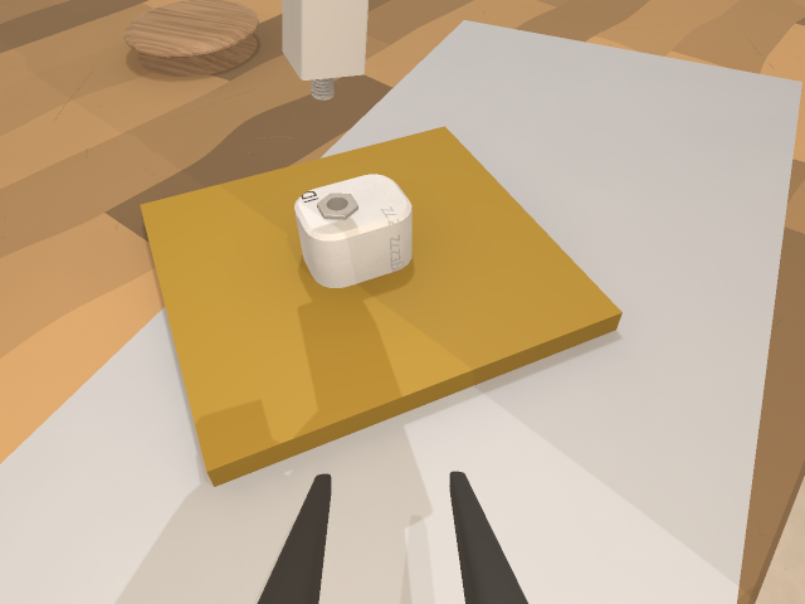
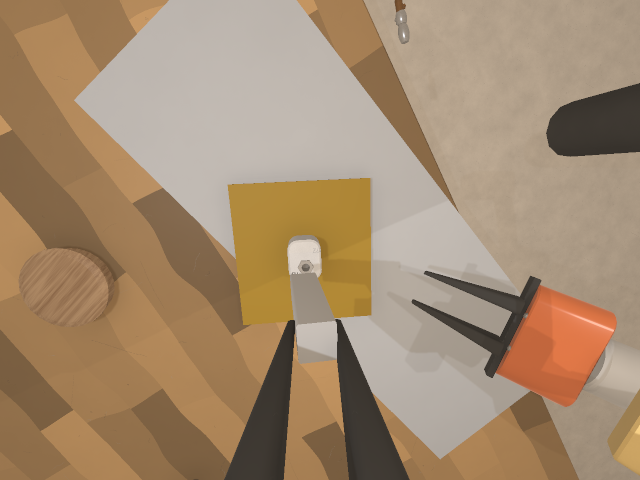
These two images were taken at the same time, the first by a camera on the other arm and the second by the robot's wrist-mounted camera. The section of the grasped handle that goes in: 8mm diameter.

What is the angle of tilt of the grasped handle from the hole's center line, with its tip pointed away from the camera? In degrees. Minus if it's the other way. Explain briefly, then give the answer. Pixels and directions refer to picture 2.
Tip at (302, 282)
50 mm back along its center line: (307, 299)
If it were straight, that would be at (303, 308)
The difference has a component of 8.1 px towards the camera
At about 1.33 px/mm, that's 8.1 / 1.33 = 6.1 mm
Its rear end leans asin(6.1 / 50) = 7° that way, so its tip points away from the camera
=> 7
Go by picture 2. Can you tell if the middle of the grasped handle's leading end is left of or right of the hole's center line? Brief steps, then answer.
Tip at (302, 282), hole at (305, 267)
Gap along the axis ≈ 44.0 mm
Pushed straight in, it lands at (302, 267)
Its miss has a component of 3.4 px left
Scale that way ≈ 0.98 px/mm
Offset = 3.4 / 0.98 = 3.5 mm
=> left
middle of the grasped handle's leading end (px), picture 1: (322, 94)
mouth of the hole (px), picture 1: (337, 203)
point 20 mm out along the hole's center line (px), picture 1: (332, 159)
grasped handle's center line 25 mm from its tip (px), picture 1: (324, 20)
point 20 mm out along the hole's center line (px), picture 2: (306, 274)
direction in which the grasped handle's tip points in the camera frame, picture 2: [-0.12, -0.09, 0.99]
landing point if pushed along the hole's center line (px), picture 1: (334, 198)
